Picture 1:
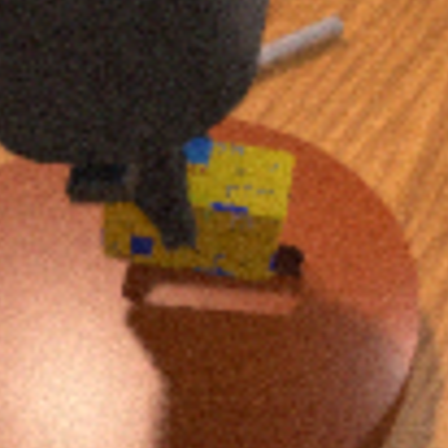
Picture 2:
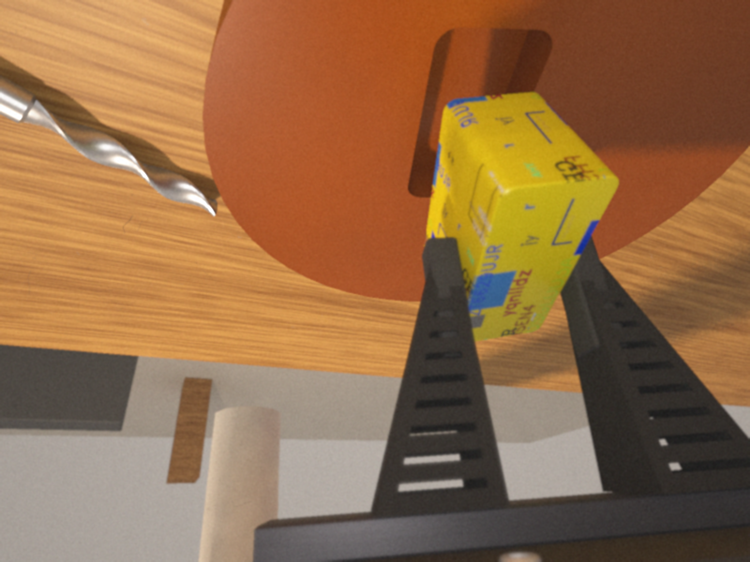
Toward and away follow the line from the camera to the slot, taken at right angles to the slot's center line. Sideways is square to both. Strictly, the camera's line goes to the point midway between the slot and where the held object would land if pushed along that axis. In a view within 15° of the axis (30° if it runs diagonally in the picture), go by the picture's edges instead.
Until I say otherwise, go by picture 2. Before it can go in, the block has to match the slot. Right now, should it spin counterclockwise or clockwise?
clockwise

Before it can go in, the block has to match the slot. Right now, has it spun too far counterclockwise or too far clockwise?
counterclockwise

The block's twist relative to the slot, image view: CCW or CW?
CCW

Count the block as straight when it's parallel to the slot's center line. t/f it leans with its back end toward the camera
true

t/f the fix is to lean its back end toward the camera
false

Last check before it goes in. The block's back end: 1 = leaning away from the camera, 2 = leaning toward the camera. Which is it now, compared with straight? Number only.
2

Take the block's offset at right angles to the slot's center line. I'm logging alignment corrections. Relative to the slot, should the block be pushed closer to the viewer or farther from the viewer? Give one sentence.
It should be pushed closer to the viewer.

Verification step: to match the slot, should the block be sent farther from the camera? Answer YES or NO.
NO

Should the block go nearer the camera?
Yes

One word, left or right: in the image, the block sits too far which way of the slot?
left

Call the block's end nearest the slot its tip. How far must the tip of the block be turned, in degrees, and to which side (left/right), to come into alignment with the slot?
9.9 degrees, right
